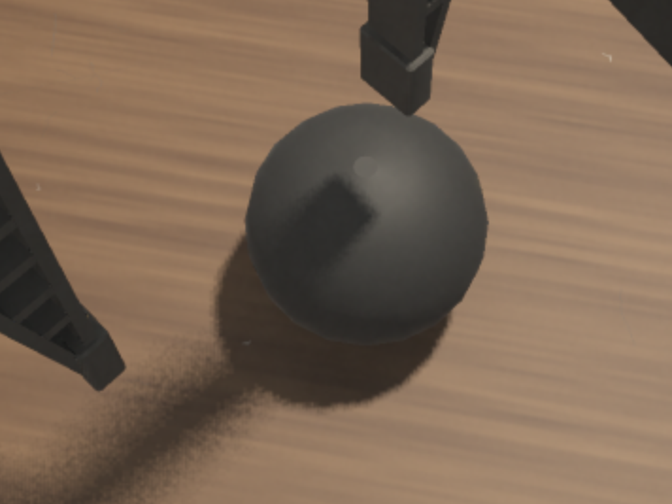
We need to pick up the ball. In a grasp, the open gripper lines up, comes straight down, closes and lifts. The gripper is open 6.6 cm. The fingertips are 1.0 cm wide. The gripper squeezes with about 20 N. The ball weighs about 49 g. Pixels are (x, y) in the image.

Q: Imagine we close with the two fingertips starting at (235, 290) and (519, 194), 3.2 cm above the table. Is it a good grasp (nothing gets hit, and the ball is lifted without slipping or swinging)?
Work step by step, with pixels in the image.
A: Way in: clear.
The fingers overlap it by 2.2 cm from their tips.
Width at the pads: 5.1 cm
Once gripped, the pads press on it about 15° from head-on.
Weight: about 49 g
Center of mass: (366, 224), 0.7 cm horizontally from the middle of where it's gripped
The pads can hold that.
Answer: Yes.
